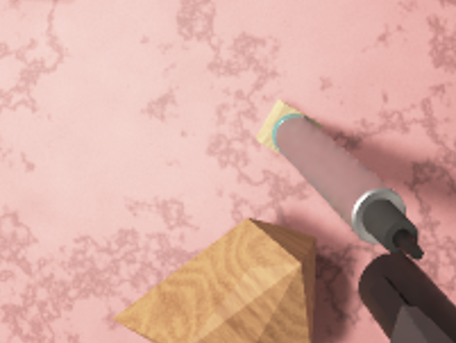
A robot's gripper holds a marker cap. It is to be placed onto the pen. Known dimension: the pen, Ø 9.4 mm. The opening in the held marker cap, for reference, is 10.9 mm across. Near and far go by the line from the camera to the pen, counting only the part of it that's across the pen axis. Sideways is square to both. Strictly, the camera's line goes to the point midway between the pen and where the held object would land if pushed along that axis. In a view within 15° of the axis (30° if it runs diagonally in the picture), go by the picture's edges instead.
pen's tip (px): (417, 254)
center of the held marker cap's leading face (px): (388, 282)
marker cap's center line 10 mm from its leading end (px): (405, 303)
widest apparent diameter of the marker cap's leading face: 66 px
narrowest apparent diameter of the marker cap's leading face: 56 px
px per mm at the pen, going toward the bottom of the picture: 4.6
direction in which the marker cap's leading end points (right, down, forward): [-0.02, -0.42, 0.91]
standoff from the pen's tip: 0.06 cm
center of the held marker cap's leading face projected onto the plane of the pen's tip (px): (388, 281)
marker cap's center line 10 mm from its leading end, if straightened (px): (405, 302)
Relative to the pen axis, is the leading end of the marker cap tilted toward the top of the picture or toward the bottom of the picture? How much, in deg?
0 degrees
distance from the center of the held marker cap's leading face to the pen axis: 0.88 cm
